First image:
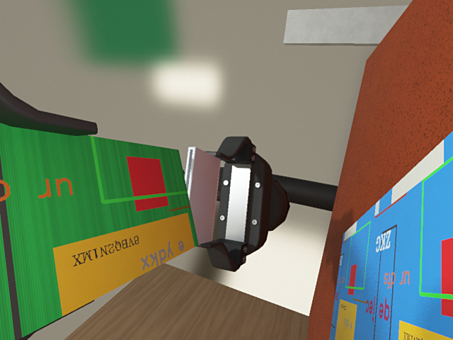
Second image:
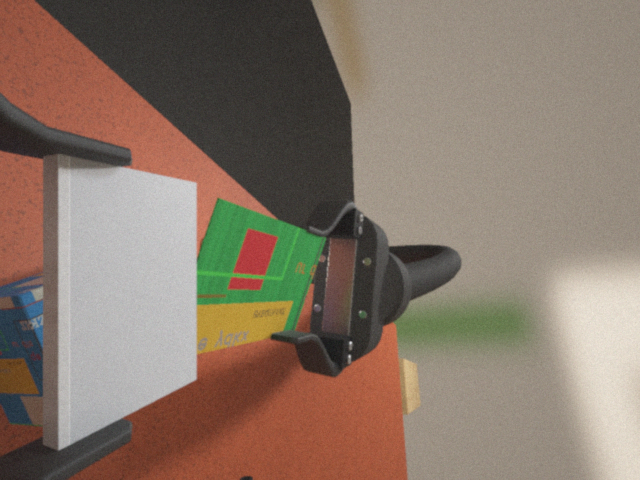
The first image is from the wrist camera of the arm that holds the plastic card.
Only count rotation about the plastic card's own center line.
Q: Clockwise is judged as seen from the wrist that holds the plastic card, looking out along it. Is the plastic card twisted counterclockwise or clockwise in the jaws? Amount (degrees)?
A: 15° counterclockwise
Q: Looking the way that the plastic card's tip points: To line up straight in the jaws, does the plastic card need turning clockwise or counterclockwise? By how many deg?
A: 15° clockwise
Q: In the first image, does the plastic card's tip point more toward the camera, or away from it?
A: Away
